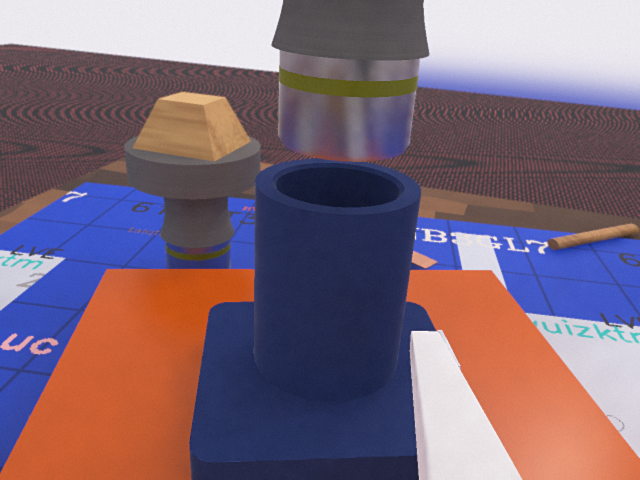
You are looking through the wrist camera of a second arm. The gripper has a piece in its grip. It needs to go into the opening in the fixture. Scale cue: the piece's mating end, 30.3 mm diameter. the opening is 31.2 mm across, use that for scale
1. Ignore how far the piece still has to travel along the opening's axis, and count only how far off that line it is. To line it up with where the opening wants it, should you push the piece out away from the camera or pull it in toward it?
Push out

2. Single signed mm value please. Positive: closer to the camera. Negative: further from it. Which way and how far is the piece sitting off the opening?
6.2

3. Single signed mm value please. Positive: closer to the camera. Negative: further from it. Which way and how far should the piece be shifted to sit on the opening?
-6.2
